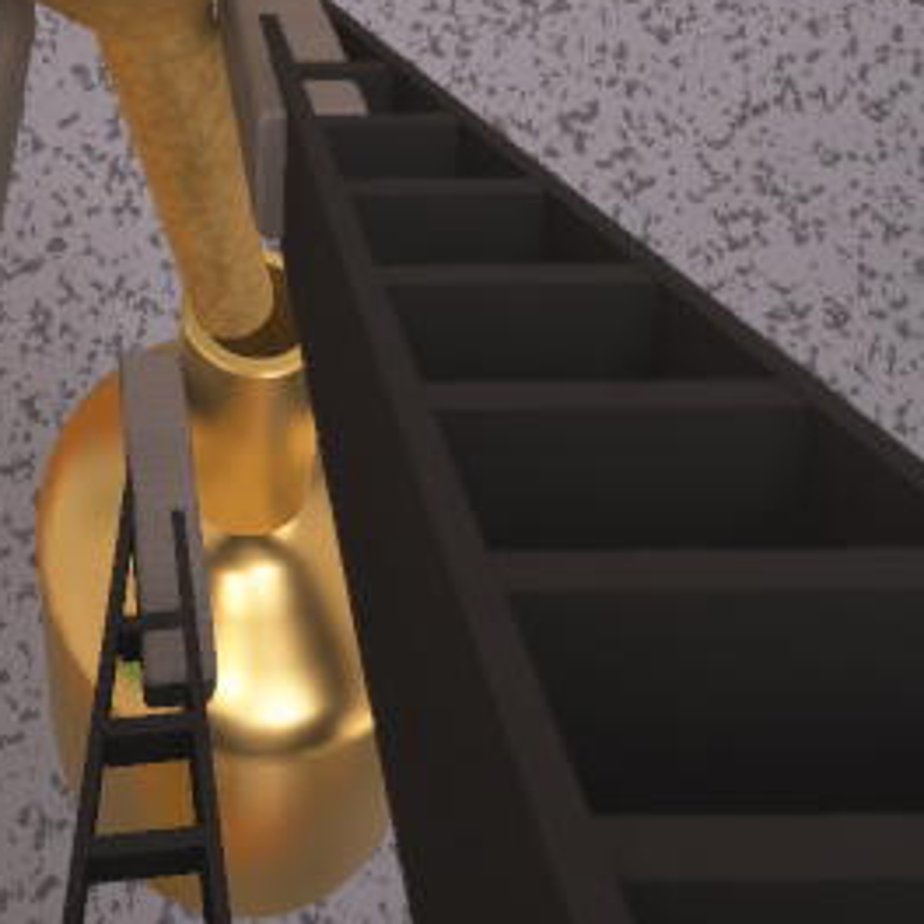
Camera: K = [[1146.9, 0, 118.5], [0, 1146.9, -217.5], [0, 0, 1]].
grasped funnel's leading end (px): (232, 300)
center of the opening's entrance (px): (254, 307)
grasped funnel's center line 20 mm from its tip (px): (200, 187)
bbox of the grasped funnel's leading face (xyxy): [191, 264, 273, 338]
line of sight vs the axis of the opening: 37 degrees
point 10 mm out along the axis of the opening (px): (258, 254)
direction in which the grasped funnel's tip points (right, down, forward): [0.22, 0.84, 0.49]
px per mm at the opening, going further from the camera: 6.8
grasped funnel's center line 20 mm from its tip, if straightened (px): (238, 180)
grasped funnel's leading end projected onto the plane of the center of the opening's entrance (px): (229, 354)
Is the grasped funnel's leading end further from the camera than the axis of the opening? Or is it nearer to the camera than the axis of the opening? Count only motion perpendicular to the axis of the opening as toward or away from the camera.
nearer
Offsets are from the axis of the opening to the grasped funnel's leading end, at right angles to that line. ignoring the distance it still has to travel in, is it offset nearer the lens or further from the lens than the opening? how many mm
nearer the lens, 7 mm
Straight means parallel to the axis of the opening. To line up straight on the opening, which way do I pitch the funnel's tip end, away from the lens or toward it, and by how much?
Toward the lens, 3°
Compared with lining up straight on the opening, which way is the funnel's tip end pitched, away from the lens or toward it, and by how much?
Away from the lens, 3°
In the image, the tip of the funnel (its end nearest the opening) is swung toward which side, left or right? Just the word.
right
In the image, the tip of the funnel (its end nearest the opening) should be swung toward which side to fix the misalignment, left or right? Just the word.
left
